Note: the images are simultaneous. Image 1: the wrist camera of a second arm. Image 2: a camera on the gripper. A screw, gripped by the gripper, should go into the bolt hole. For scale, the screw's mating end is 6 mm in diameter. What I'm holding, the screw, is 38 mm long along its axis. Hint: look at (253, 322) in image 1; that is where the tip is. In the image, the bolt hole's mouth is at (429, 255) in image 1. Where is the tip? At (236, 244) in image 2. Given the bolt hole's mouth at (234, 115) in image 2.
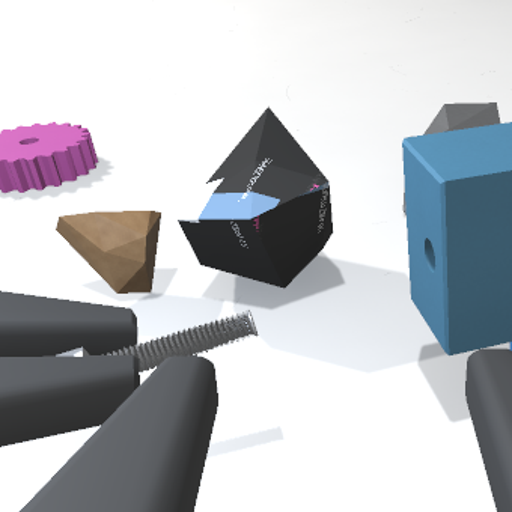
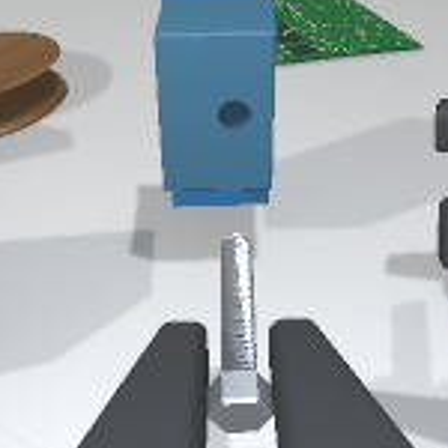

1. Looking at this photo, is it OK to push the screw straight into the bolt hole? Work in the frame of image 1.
No. Swing the screw's rear end 6 degrees toward the top of the picture and 4 degrees nearer to the camera, pivoting on its tip. Move the screw 6.7 mm toward the top of the picture and 3.9 mm nearer to the camera. Then guide it straight in.

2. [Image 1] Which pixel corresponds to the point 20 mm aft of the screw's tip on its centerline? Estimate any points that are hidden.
(156, 353)

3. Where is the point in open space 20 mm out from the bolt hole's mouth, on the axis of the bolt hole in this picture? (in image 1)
(337, 272)

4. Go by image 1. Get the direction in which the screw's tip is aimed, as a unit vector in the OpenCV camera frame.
[0.93, -0.31, 0.17]

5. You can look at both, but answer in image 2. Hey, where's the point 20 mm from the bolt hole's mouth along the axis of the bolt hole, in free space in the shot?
(235, 159)

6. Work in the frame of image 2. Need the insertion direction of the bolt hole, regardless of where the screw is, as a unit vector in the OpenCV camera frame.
[-0.11, -0.68, 0.73]

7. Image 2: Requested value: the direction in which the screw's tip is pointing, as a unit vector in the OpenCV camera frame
[-0.10, -0.77, 0.63]

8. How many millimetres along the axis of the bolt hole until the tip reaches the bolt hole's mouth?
38.2 mm

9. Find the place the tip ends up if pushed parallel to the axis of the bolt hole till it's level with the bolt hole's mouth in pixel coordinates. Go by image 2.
(234, 145)

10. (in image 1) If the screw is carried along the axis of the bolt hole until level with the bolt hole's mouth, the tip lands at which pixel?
(431, 287)
